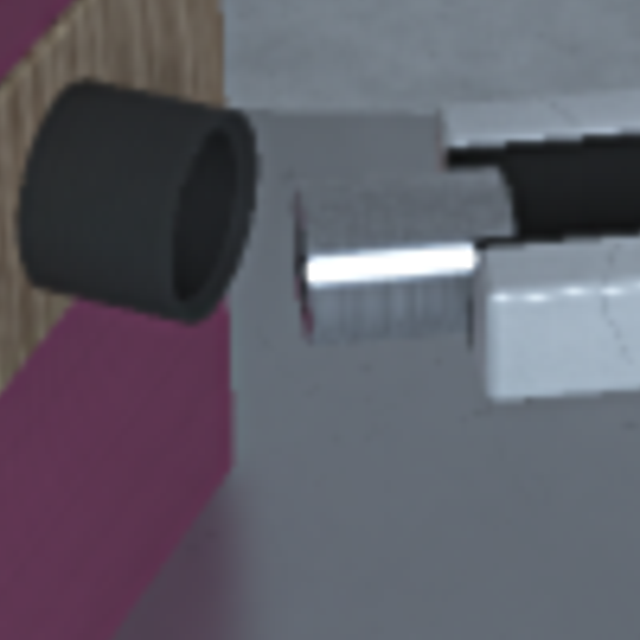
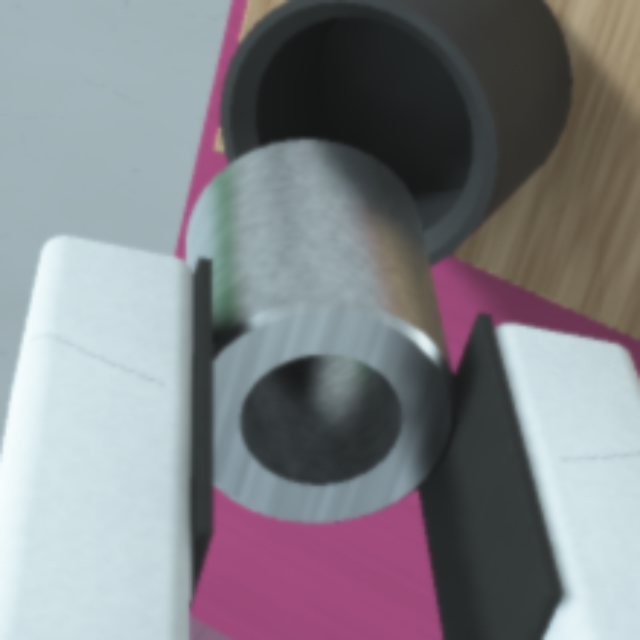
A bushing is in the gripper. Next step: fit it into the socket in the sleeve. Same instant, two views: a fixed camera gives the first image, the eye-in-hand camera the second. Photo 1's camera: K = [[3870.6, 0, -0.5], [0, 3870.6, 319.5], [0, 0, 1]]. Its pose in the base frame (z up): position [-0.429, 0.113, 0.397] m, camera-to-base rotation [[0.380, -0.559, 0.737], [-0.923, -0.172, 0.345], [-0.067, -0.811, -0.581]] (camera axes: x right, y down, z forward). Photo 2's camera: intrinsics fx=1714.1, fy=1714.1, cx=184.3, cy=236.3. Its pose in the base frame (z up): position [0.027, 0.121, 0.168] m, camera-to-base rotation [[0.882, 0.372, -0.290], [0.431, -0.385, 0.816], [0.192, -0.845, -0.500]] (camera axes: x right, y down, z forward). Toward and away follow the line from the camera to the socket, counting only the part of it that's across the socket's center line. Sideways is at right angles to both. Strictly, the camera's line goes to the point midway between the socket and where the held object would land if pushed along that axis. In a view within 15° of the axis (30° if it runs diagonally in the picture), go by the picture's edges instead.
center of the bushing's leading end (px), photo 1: (302, 265)
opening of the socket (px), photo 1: (214, 217)
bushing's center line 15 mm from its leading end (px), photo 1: (409, 256)
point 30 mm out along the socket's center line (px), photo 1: (414, 262)
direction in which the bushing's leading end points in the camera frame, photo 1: [-1.00, 0.08, 0.00]
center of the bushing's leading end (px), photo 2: (304, 244)
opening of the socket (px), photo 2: (352, 138)
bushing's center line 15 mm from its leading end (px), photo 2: (312, 330)
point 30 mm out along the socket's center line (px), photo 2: (209, 244)
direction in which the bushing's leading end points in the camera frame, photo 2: [0.01, -0.51, 0.86]
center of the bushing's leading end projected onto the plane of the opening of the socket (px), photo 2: (356, 202)
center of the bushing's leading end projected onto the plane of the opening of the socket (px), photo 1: (222, 247)
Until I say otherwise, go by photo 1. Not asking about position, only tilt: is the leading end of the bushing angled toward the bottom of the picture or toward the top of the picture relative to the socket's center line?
down
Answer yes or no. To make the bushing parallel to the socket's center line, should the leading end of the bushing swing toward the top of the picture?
yes
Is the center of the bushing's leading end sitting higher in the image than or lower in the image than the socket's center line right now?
lower
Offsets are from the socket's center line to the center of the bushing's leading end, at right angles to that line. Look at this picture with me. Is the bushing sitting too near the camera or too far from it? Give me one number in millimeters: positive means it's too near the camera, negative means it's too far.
-5.7 mm
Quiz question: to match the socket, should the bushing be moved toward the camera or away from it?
Toward it
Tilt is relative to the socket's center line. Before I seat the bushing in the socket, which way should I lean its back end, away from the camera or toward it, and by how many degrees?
Toward the camera, by 24 degrees.
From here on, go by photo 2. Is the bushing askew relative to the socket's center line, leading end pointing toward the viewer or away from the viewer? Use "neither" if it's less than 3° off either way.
away
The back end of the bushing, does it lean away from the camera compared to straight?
No
